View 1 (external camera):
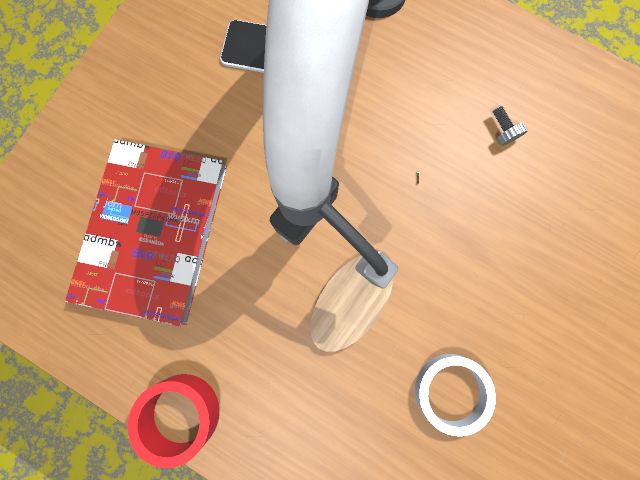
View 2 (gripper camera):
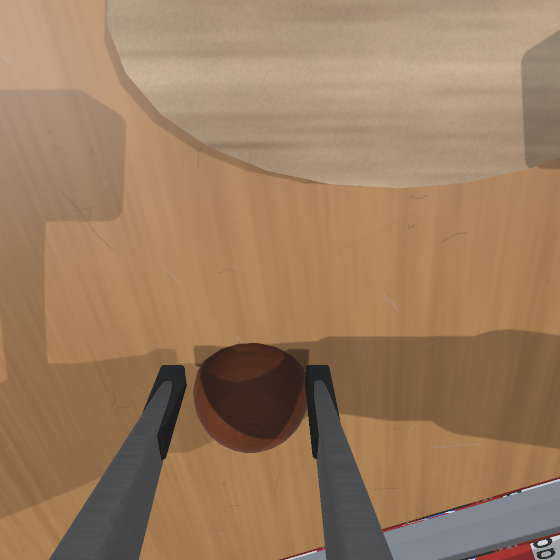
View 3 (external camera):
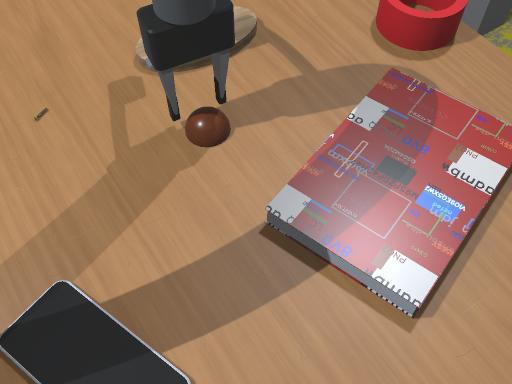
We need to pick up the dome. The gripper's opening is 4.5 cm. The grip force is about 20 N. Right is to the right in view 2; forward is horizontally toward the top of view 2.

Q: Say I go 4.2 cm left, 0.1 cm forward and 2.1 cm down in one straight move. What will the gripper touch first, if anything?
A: The dome
